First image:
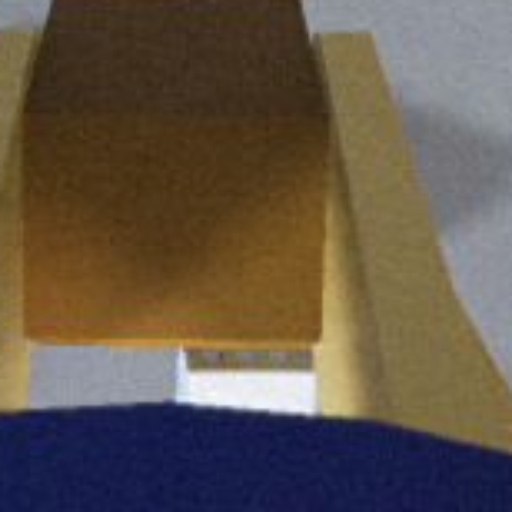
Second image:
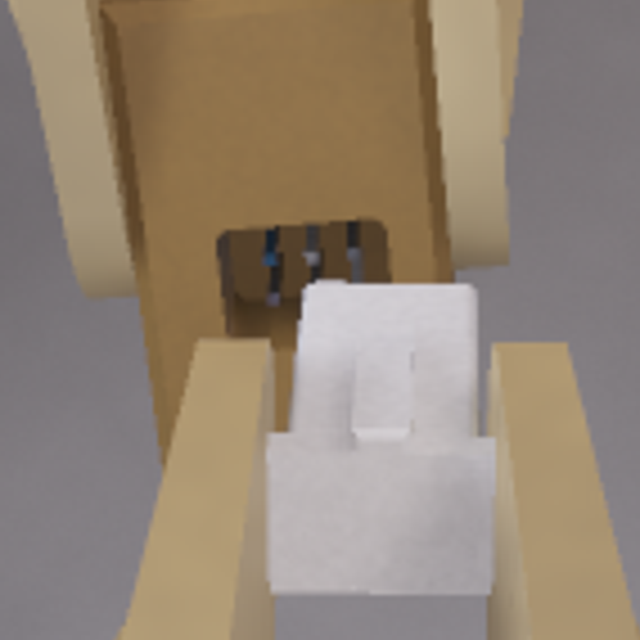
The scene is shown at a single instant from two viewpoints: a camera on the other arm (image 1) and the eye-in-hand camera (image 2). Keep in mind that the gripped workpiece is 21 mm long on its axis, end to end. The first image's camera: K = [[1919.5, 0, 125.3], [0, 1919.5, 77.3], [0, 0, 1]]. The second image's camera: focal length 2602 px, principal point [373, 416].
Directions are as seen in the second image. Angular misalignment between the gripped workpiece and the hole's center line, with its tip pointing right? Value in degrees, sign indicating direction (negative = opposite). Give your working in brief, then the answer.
Tip at [390, 341]
20 mm back along its center line: [381, 512]
If it were straight, that would be at [390, 498]
The difference has a component of 9.0 px left
At about 19.97 px/mm, that's 9.0 / 19.97 = 0.5 mm
Its back end leans asin(0.5 / 20) = 1° that way, so its tip points right
So: 1
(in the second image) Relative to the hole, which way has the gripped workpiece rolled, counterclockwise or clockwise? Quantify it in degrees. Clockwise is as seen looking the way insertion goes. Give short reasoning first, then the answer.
Across its tip, its midline runs from [304, 340] to [475, 342]
Matched to the hole, that would run from [305, 347] to [475, 335]
So it's rolled about 5° clockwise
So: 5° clockwise
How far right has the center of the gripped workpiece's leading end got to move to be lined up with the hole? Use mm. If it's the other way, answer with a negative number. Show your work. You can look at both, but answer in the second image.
Tip at [390, 341], hole at [306, 286]
Gap along the axis ≈ 7.8 mm
Pushed straight in, it lands at [390, 290]
Its miss has a component of 83.6 px right
Scale that way ≈ 16.76 px/mm
Offset = 83.6 / 16.76 = 5.0 mm
So: -5.0
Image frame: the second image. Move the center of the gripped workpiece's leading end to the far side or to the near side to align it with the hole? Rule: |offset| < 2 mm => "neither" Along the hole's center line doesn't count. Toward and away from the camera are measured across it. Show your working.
The second image: tip at [390, 341], hole at [306, 286]
The first image: tip at [248, 347], hole at [183, 251]
Let g be the gap along the axis, d the offset away from the second image's camera, and s the offset to the right in the second image
s ≈ 5.0 mm
In the second image it looks 2.7 mm out along the axis: 0.37 g + 0.93 d - 0.04 s = 2.7
In the first image it looks 7.0 mm out along the axis: 0.93 g - 0.36 d - 0.05 s = 7.0
Solving: g = 7.8 mm, d = 0.0 mm
So: neither
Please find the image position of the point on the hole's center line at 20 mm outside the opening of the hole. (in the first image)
[180, 497]
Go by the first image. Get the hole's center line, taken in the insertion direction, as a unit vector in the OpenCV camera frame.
[0.00, -0.96, -0.28]
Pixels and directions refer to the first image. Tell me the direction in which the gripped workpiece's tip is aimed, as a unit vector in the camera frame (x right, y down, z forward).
[0.03, -0.95, -0.32]
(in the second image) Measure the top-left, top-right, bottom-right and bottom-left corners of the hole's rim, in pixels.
[214, 231], [385, 217], [397, 340], [229, 354]
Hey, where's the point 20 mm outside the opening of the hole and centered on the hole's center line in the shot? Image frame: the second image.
[295, 428]
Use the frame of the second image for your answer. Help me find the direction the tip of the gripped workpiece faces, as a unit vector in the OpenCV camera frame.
[0.03, -0.45, 0.89]
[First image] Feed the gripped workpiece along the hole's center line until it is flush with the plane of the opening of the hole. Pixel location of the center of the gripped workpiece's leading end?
[251, 248]
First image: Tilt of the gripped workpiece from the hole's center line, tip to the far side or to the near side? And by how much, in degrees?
2° to the near side
